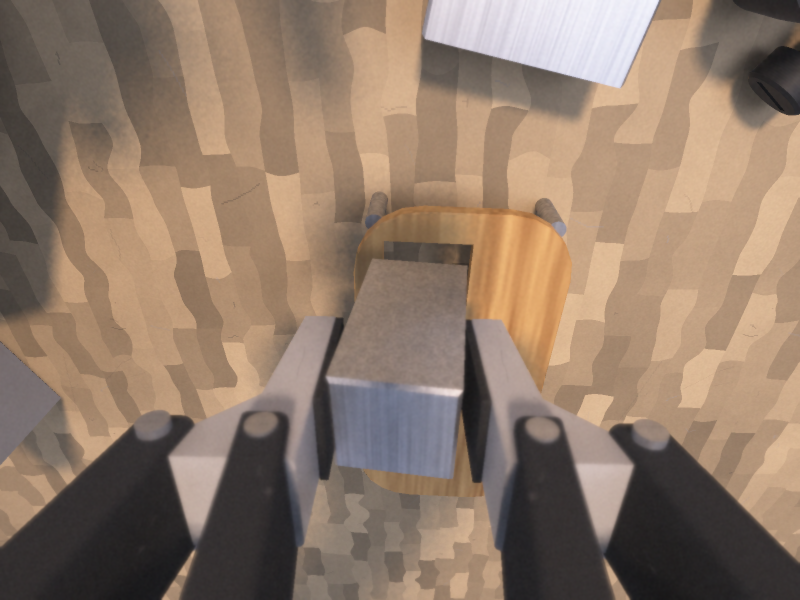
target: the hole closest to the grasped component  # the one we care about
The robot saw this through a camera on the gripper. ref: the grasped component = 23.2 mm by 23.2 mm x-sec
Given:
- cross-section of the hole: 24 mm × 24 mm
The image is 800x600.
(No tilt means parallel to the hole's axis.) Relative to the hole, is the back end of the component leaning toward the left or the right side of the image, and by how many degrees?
Toward the left side, 5 degrees
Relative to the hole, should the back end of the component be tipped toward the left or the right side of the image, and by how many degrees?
Toward the right side, 5 degrees
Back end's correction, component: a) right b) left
a
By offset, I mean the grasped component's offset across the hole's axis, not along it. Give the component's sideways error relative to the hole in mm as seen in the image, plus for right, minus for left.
-1.9 mm
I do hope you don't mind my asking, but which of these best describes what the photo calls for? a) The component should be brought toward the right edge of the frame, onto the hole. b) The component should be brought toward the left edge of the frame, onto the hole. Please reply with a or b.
a
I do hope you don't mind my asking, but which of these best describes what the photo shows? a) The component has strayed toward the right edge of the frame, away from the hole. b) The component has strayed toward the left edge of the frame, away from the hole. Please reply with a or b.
b
